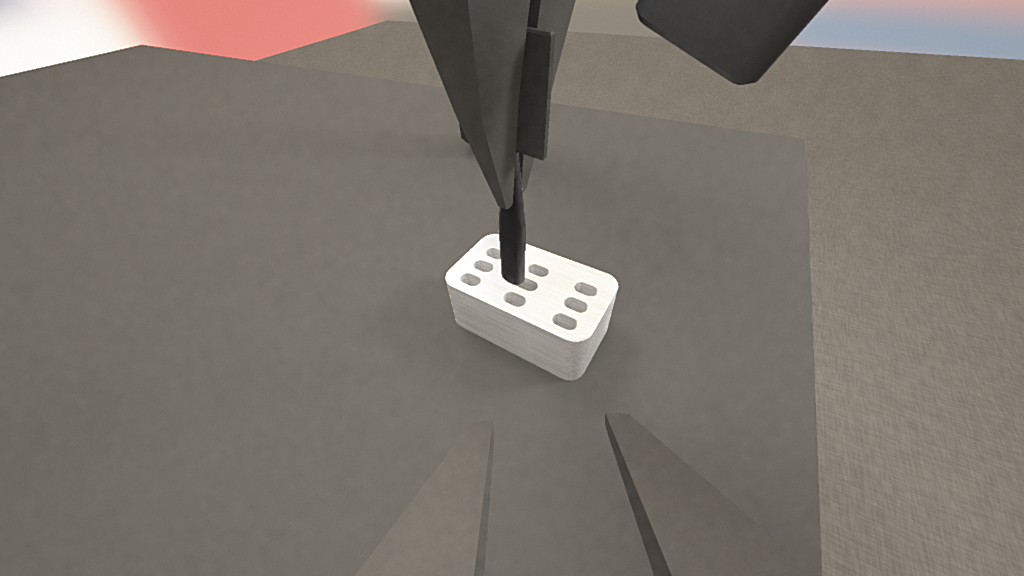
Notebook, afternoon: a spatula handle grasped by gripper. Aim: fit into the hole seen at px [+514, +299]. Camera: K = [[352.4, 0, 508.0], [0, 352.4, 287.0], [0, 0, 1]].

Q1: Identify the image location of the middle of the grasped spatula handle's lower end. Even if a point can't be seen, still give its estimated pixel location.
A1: (513,281)
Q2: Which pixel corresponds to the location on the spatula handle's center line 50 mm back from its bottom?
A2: (511,211)
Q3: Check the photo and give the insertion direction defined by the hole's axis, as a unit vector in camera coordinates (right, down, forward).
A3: [0.05, 0.69, 0.72]
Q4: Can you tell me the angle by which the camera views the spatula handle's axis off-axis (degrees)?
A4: 39°
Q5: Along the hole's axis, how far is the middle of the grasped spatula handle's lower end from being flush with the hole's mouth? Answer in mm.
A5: 25 mm
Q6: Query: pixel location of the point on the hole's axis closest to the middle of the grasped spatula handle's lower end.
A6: (513,270)
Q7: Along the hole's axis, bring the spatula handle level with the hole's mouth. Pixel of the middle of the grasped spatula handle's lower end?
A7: (514,309)
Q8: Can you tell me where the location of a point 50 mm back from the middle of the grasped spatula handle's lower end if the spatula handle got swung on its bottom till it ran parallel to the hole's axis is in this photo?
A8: (509,205)
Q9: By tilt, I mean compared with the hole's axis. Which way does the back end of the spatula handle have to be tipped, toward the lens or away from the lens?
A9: Away from the lens
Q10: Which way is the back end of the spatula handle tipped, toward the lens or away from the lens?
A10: Toward the lens
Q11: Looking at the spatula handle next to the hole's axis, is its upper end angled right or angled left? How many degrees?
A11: right, 1°
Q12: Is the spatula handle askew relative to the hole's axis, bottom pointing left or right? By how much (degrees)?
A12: left, 1°
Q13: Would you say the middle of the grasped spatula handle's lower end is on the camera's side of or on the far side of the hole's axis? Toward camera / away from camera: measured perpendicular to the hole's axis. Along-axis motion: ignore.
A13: camera's side
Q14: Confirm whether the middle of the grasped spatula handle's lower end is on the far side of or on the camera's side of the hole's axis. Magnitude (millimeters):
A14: camera's side, 8 mm
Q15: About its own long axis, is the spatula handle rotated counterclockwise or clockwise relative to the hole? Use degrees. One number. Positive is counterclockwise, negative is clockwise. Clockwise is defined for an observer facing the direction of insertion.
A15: 0
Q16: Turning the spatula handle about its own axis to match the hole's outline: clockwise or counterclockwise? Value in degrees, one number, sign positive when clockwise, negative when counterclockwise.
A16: 0
